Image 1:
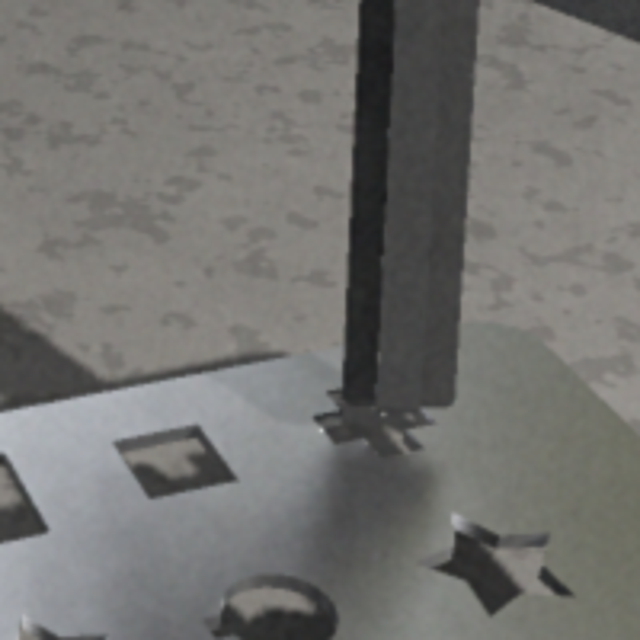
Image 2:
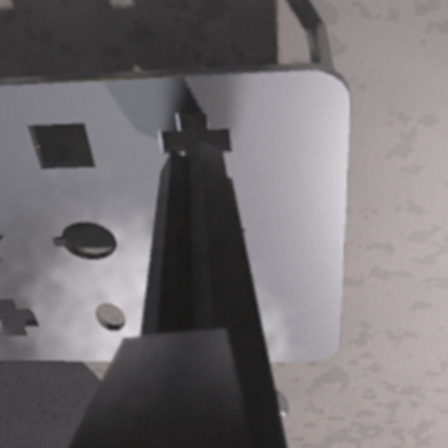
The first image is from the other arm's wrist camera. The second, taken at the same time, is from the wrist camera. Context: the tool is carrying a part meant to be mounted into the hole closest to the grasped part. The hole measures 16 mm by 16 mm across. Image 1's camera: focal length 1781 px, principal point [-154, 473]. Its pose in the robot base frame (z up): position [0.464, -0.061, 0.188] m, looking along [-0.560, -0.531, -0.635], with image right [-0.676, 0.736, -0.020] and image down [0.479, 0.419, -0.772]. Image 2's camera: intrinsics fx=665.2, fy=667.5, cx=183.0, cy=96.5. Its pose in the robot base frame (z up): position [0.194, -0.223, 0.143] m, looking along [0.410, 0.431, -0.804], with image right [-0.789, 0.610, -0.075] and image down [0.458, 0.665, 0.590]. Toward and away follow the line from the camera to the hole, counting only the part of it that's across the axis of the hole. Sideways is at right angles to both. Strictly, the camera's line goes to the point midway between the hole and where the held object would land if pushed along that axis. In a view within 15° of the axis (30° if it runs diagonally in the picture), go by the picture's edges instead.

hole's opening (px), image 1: [373, 419]
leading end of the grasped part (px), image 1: [397, 404]
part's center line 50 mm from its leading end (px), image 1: [415, 47]
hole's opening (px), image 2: [195, 141]
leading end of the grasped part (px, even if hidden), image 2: [196, 173]
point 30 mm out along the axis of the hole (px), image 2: [186, 240]
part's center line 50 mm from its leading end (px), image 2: [200, 275]
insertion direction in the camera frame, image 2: [0.08, -0.59, 0.80]
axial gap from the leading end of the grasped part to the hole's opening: 0.0061 m
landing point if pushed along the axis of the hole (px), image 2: [197, 156]
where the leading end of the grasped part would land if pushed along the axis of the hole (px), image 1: [389, 437]
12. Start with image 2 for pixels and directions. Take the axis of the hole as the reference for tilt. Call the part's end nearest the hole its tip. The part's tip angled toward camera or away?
away
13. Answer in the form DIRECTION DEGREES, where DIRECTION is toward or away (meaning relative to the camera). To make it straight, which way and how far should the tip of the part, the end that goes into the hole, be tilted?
toward 25
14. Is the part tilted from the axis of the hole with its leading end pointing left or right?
left
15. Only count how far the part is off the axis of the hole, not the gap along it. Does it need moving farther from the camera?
No.
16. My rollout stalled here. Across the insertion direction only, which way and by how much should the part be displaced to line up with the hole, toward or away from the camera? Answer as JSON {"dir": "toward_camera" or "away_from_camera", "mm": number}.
{"dir": "toward_camera", "mm": 4.4}
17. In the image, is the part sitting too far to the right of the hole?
Yes
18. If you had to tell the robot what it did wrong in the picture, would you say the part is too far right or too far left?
I'd say it's too far right.
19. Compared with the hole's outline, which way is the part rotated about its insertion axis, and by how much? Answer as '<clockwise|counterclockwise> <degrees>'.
clockwise 31
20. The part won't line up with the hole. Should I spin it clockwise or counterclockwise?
Spin it 31° counterclockwise.
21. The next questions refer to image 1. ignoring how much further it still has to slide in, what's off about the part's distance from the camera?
it's too close
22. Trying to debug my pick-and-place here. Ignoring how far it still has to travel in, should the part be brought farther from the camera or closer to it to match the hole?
Farther
